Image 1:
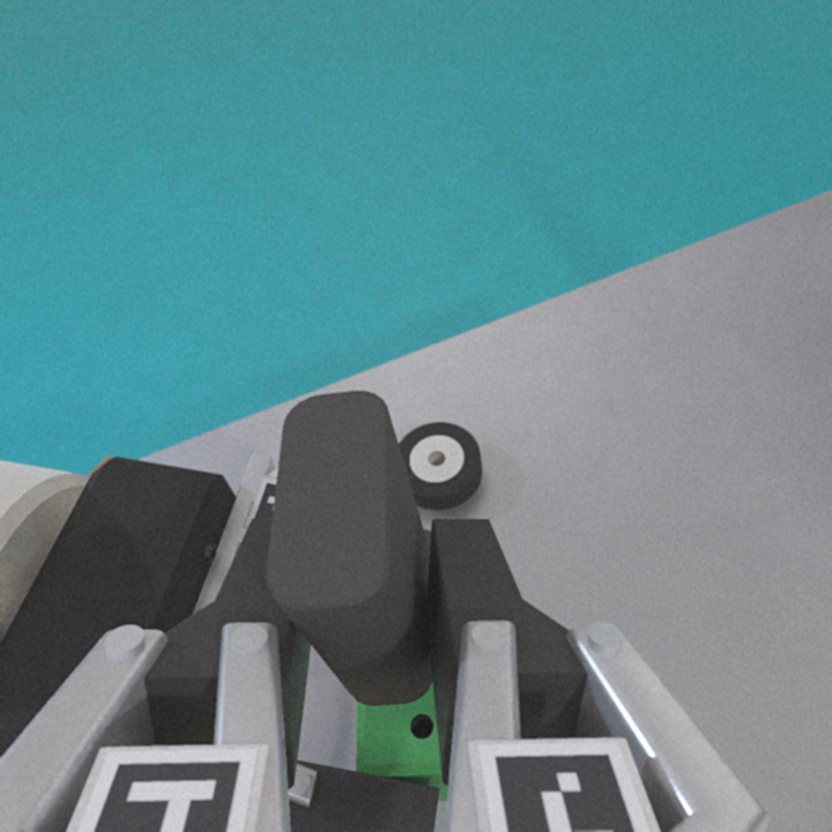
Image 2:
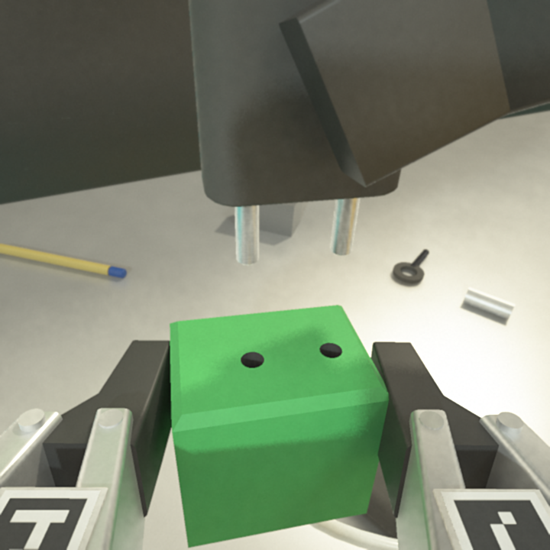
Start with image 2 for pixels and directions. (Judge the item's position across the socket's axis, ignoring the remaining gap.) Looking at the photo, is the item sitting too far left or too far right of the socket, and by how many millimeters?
Too far left, 0.8 mm
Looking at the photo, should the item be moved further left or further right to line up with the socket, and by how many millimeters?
Further right, 0.8 mm
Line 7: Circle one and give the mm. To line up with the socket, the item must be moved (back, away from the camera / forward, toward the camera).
Back, away from the camera, 2.0 mm
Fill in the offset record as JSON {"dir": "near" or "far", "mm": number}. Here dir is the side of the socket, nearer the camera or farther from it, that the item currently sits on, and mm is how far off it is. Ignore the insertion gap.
{"dir": "near", "mm": 2.0}
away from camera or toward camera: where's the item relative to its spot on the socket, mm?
toward camera, 2.0 mm
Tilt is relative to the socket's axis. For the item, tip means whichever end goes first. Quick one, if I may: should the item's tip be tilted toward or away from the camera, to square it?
Toward
